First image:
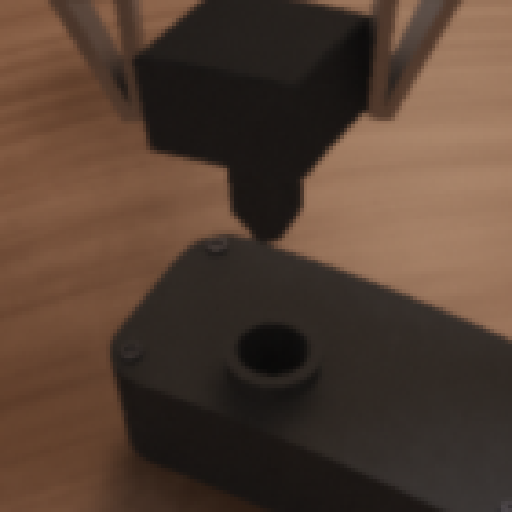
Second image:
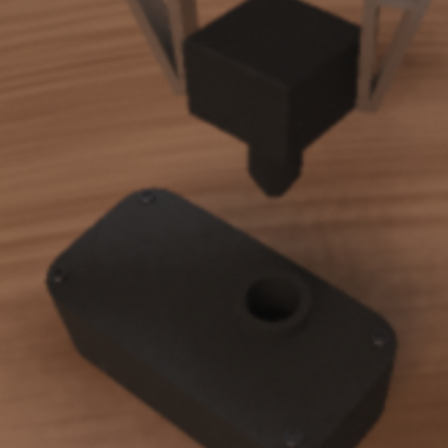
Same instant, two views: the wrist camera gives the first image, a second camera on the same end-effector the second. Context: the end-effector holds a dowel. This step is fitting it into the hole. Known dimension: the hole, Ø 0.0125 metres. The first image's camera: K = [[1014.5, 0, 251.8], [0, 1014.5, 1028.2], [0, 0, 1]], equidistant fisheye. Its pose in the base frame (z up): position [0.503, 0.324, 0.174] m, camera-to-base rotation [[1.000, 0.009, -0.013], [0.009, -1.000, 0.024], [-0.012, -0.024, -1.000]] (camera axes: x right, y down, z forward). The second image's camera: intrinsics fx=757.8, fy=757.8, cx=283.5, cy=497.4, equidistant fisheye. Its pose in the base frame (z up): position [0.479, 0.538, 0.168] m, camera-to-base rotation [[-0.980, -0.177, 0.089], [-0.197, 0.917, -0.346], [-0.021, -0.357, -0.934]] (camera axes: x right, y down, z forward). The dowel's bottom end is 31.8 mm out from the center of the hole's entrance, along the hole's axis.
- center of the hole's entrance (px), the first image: (272, 349)
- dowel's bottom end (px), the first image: (268, 234)
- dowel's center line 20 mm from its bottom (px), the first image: (261, 132)
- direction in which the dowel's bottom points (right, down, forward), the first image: [0.06, 0.04, 1.00]
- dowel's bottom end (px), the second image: (274, 189)
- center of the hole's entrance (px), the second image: (273, 298)
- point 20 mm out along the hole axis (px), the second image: (269, 240)
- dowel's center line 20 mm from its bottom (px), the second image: (275, 112)
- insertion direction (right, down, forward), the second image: [0.02, 0.36, 0.93]
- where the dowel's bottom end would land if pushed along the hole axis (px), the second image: (279, 288)
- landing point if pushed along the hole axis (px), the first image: (268, 362)
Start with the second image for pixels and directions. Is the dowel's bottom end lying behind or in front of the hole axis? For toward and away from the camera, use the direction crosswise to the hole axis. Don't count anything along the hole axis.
behind
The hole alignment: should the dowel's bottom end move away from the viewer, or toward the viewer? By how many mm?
2.8 mm toward
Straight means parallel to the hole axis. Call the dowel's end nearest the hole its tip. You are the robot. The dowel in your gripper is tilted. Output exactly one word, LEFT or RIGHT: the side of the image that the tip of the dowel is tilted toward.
LEFT
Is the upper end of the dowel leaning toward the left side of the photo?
No
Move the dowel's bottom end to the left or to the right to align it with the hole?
left
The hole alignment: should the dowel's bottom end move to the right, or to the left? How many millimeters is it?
1.5 mm left
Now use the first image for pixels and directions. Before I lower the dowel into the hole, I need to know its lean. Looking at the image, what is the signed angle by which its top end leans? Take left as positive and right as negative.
2.6°
